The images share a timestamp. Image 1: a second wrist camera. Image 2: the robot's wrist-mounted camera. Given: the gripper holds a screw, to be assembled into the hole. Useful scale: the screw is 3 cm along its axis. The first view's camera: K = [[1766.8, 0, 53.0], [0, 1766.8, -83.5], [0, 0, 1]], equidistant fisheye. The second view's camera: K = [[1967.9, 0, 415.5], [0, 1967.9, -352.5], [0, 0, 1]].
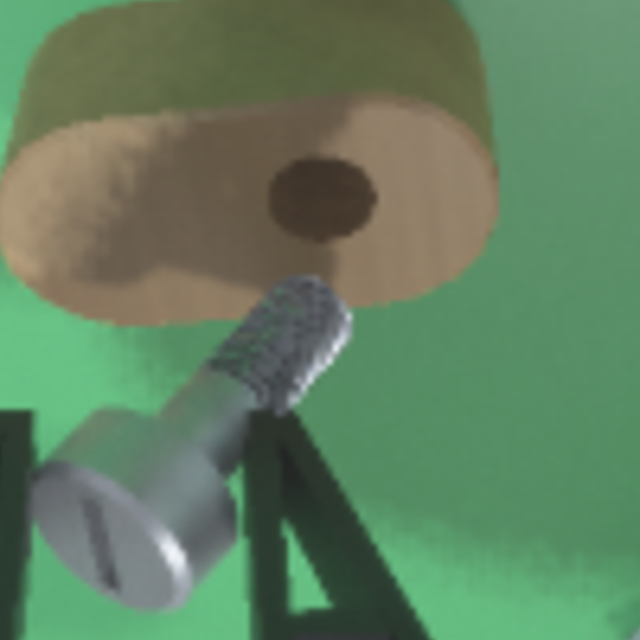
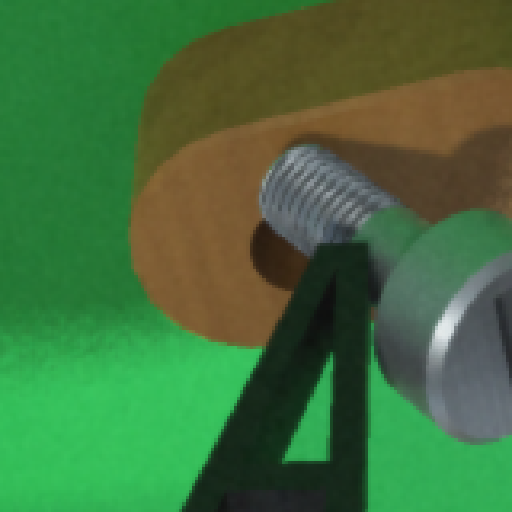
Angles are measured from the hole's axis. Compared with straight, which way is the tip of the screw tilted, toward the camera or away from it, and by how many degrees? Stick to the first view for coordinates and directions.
Toward the camera, 2°
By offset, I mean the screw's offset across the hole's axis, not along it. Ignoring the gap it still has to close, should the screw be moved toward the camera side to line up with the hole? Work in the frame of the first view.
Yes
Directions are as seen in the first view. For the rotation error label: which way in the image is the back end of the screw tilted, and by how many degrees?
Left, 31°
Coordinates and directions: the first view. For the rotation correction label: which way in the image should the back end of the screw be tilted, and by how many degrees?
Right, 31°
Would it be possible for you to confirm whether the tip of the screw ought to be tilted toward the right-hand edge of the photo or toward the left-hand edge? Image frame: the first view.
It ought to be tilted toward the left-hand edge.
